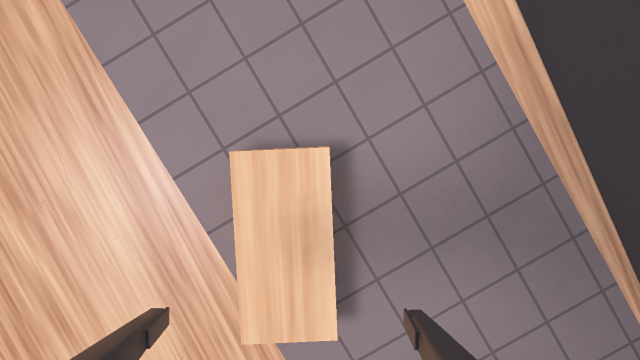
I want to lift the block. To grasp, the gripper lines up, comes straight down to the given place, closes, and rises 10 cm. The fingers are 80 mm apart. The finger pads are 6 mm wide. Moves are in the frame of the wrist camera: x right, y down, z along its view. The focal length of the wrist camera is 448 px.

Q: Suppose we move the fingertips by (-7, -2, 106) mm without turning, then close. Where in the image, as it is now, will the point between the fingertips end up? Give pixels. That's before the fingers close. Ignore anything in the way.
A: (287, 257)

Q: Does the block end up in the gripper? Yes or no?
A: Yes

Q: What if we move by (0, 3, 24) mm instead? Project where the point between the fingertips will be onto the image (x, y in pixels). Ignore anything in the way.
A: (291, 305)

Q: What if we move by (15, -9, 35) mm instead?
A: (327, 270)
